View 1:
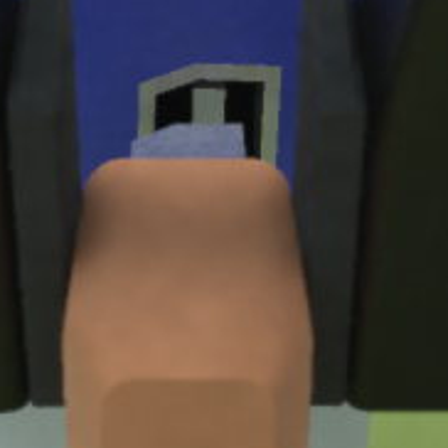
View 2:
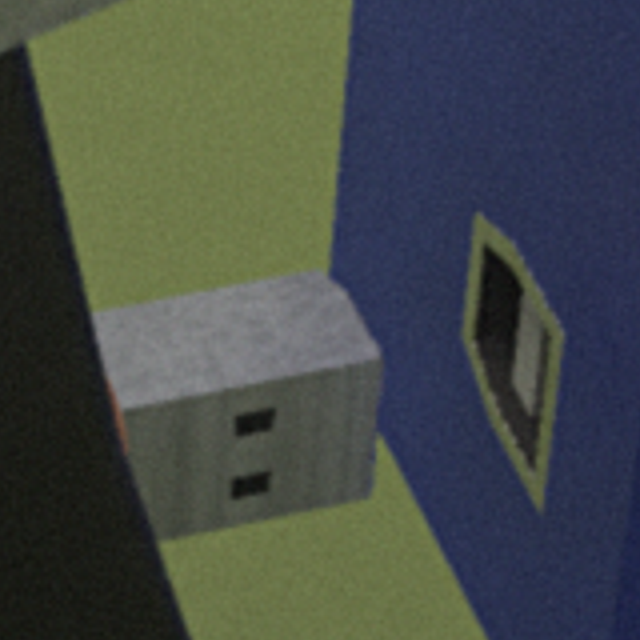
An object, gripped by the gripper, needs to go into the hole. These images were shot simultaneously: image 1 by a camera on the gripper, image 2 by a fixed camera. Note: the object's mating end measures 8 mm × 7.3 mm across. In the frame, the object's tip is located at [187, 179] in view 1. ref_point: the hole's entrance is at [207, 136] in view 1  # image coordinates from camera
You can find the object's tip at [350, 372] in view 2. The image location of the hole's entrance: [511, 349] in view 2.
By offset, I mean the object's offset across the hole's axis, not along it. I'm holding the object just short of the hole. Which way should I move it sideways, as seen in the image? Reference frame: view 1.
Right.
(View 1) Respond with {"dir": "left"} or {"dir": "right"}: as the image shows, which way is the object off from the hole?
{"dir": "left"}
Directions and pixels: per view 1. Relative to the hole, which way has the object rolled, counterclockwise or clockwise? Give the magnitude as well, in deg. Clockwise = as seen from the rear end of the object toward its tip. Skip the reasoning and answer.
counterclockwise, 2.0°
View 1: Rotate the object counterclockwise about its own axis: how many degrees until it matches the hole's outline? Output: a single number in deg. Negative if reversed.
-2.0
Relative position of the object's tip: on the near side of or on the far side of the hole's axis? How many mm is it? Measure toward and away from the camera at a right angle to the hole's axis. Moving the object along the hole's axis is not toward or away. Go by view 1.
far side, 1 mm
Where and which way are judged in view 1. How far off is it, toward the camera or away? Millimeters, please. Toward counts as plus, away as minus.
-1 mm
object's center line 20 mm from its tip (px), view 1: [187, 296]
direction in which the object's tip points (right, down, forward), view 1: [-0.02, -0.44, 0.90]
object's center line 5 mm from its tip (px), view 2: [238, 394]
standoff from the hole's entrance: 7 mm
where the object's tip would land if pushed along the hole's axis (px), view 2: [497, 342]
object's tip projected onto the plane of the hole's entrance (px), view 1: [187, 147]
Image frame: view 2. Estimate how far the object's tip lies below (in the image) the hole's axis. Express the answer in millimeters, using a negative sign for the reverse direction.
0
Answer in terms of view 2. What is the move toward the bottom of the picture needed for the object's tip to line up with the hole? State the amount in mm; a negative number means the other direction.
0
